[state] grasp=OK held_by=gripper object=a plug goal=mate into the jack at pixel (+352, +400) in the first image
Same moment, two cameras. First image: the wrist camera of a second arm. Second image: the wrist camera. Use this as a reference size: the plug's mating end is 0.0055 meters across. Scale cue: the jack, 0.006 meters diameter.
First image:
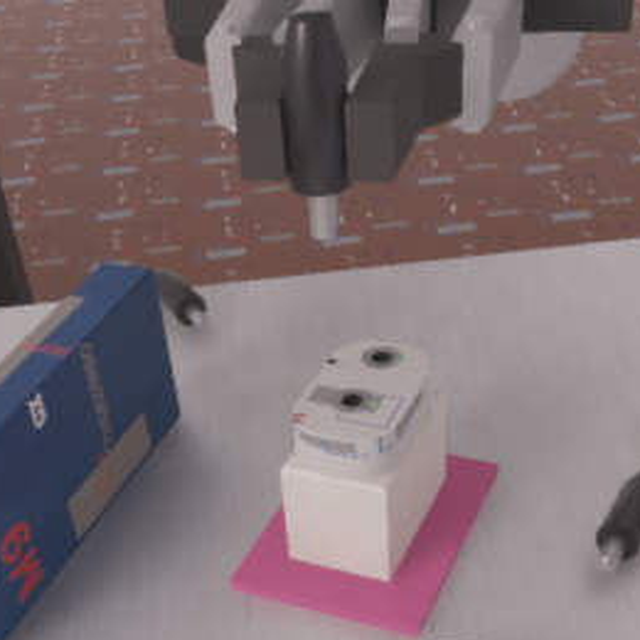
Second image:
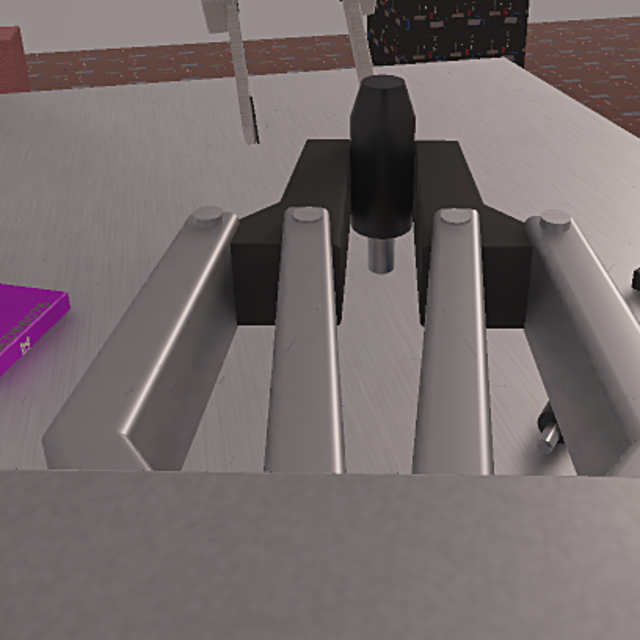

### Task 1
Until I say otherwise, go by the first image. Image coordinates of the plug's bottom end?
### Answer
[325, 237]
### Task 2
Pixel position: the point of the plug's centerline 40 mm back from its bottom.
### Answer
[310, 23]
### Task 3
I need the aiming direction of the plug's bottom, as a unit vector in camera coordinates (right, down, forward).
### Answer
[0.07, 0.73, 0.68]
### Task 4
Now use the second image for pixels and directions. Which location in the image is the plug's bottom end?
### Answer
[381, 270]
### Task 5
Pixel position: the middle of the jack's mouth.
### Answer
[388, 591]
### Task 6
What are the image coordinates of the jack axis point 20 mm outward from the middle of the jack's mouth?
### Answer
[389, 518]
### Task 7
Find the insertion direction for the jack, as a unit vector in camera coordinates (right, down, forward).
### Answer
[-0.01, 0.92, 0.38]
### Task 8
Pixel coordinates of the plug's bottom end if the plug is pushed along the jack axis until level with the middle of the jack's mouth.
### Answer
[379, 485]
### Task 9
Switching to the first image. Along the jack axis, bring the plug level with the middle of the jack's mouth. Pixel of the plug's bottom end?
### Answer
[341, 466]
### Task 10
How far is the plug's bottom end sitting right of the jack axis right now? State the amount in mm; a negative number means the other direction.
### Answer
-4
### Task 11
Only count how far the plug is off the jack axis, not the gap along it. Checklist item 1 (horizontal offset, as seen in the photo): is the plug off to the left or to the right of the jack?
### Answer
Left
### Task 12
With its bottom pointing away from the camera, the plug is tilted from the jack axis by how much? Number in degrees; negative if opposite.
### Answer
-1
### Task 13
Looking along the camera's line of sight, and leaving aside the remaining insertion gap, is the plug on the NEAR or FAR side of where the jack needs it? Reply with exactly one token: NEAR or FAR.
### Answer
NEAR
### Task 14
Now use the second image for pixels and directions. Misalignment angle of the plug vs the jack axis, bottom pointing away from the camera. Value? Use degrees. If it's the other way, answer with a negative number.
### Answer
+1
